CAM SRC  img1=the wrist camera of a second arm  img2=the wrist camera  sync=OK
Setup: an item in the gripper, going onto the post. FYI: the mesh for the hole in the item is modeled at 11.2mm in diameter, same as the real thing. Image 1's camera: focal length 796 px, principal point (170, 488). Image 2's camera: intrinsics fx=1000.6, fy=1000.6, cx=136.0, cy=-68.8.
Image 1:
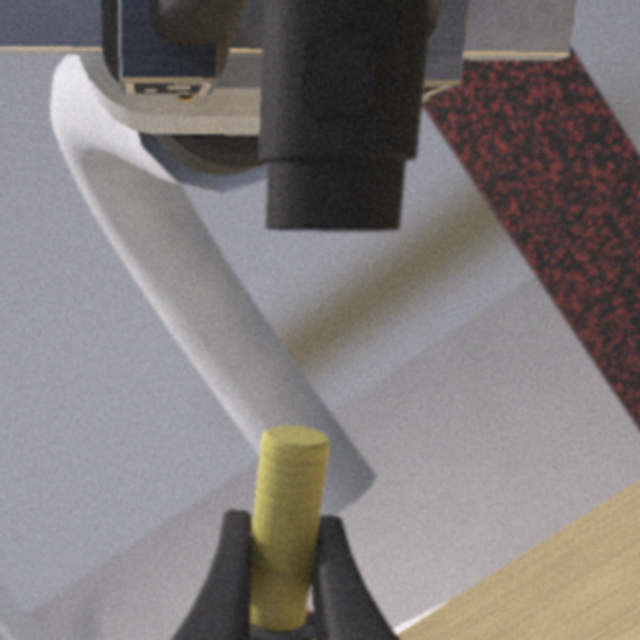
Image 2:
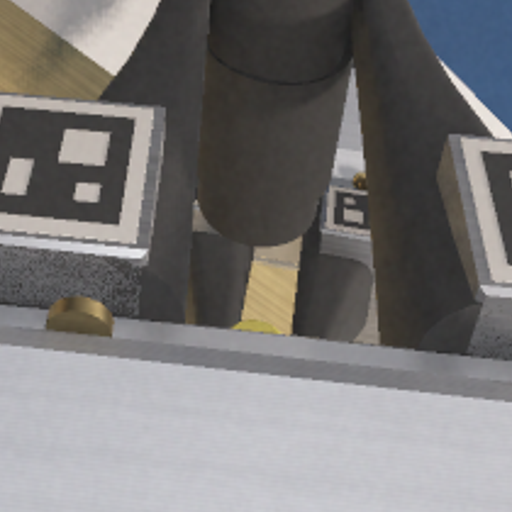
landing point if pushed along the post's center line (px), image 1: (305, 438)

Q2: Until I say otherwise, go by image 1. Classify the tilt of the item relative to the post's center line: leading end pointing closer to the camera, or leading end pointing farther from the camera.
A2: closer

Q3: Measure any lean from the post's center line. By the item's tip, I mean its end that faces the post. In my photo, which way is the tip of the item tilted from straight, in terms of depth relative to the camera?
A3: Toward the camera

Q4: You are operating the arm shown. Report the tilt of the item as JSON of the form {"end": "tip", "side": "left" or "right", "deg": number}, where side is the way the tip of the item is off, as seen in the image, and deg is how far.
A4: {"end": "tip", "side": "right", "deg": 3}
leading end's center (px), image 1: (331, 229)
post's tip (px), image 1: (296, 434)
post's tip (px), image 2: (255, 343)
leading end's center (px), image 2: (256, 200)
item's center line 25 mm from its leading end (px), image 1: (345, 21)

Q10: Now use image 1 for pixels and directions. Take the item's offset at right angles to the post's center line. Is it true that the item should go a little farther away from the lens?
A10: Yes
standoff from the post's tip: 30.1 mm
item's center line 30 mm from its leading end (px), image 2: (276, 47)
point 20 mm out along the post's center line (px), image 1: (312, 302)
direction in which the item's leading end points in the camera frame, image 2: [-0.02, 0.83, 0.55]
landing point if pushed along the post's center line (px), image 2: (248, 333)
